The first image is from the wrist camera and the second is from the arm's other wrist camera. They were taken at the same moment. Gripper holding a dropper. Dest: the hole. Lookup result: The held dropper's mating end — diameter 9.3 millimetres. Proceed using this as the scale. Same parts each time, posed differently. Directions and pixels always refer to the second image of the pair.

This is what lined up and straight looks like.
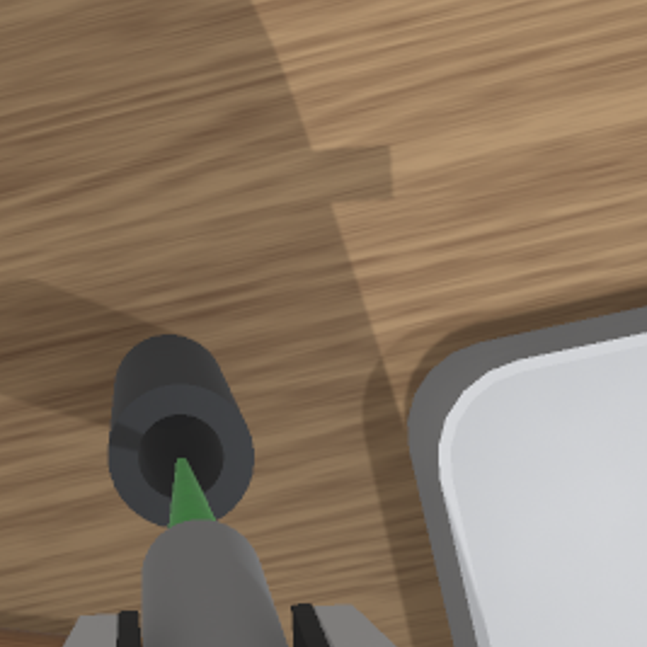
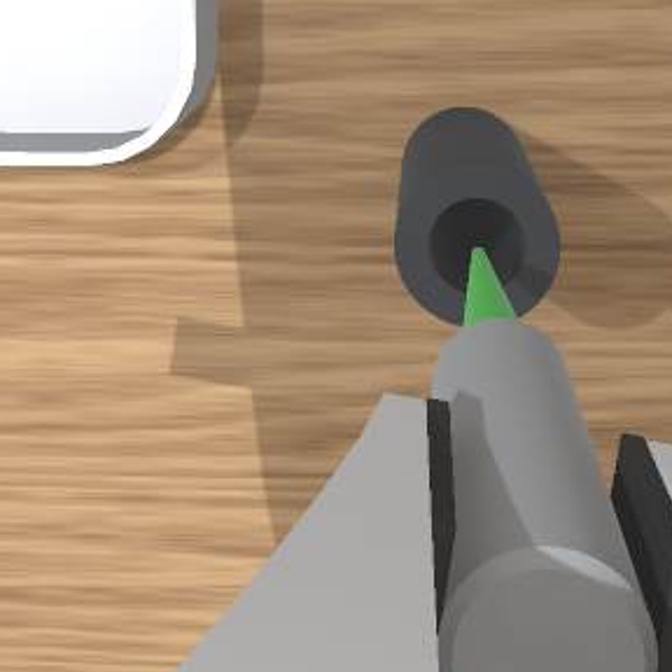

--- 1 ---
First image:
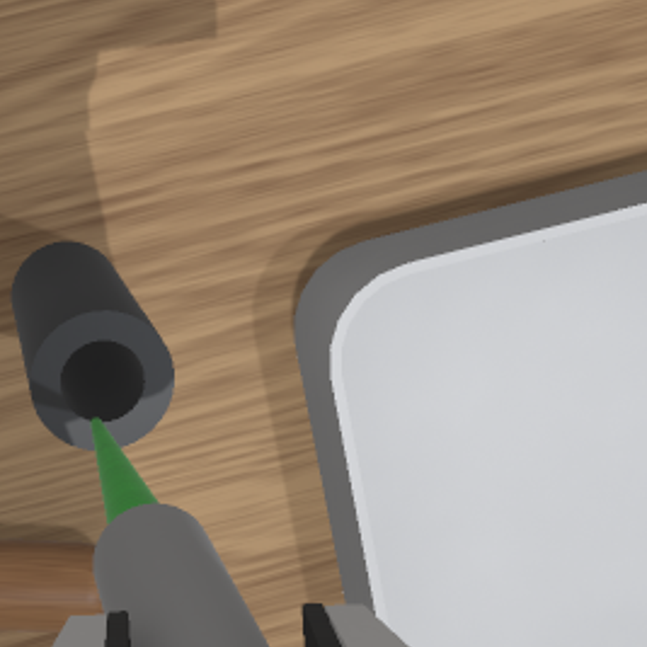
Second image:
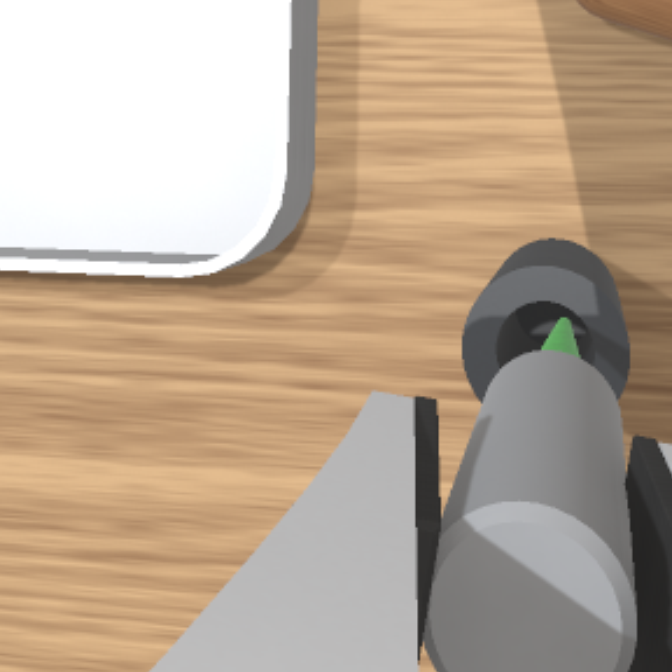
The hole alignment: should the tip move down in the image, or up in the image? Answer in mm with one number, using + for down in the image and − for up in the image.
4.9
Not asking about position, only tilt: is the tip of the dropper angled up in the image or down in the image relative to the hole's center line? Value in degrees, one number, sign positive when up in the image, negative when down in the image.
3
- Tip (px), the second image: [564, 323]
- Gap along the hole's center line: 5.3 mm

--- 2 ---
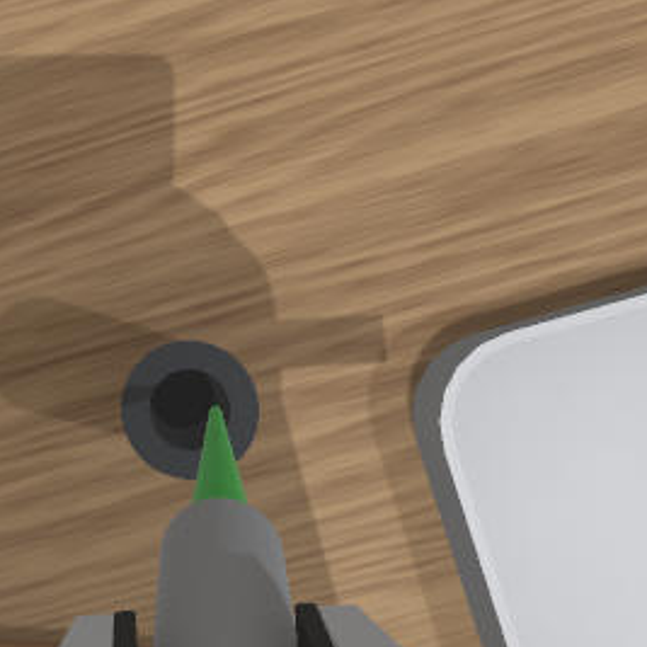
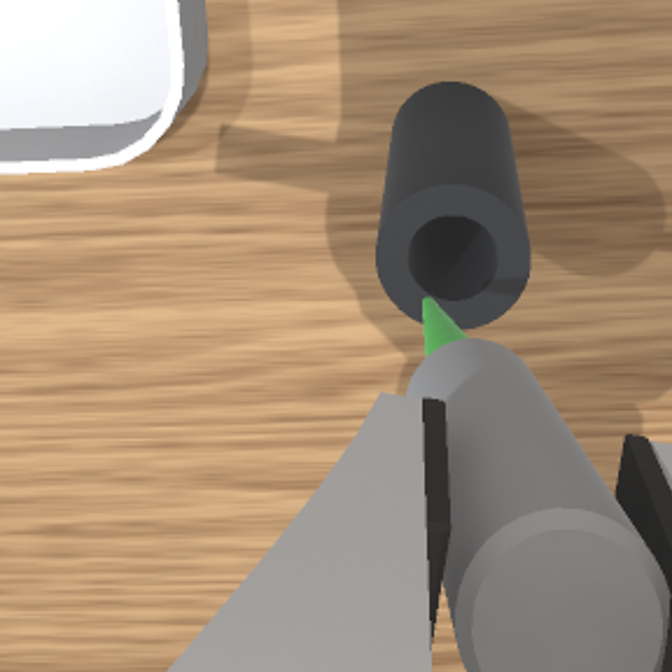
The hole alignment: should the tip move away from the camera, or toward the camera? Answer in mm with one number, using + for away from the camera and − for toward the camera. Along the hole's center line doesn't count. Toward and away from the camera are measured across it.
0.1
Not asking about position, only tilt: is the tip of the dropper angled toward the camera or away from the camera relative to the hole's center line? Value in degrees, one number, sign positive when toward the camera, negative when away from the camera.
-14
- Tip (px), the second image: [428, 303]
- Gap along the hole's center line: 17.2 mm

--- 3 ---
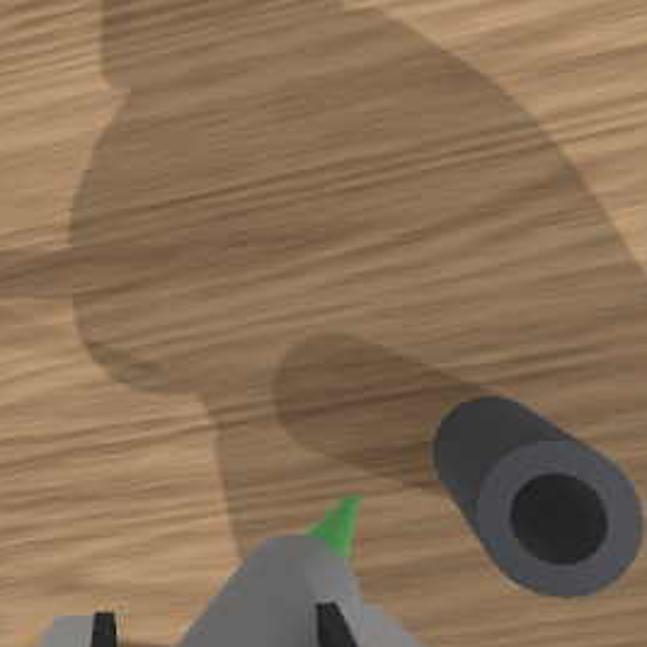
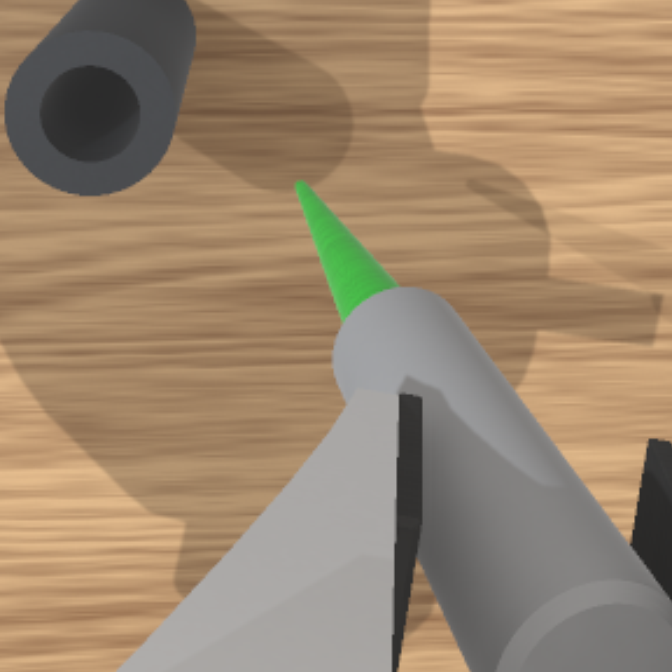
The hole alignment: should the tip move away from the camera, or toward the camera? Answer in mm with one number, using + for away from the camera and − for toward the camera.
-3.9
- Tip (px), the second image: [300, 186]
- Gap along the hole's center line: 6.2 mm
